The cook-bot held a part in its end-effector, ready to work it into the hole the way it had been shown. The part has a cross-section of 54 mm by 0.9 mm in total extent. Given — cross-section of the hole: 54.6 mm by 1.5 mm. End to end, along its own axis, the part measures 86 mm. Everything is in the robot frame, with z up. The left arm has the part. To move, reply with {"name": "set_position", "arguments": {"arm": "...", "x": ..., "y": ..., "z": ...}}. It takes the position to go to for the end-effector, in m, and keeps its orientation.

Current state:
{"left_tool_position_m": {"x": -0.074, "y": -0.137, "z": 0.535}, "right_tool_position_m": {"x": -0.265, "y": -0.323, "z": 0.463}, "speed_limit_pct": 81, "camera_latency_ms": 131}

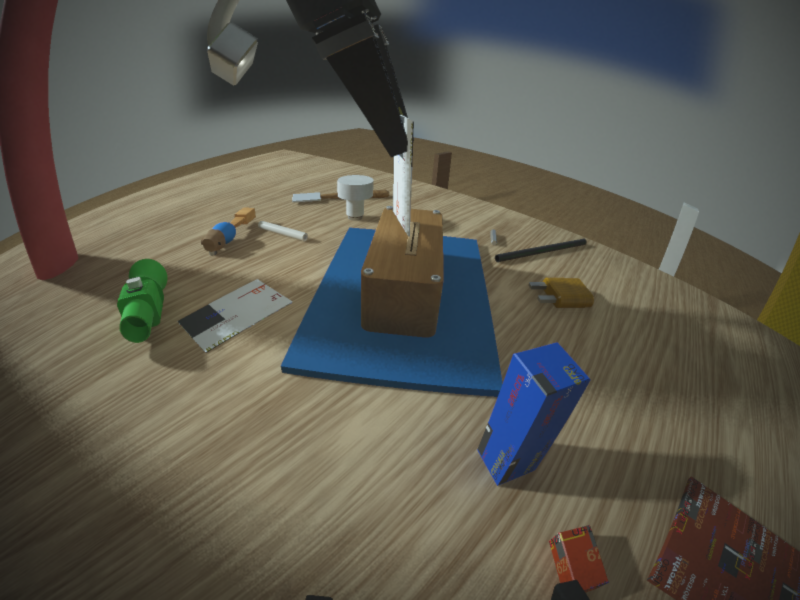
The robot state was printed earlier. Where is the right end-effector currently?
{"x": -0.265, "y": -0.323, "z": 0.463}
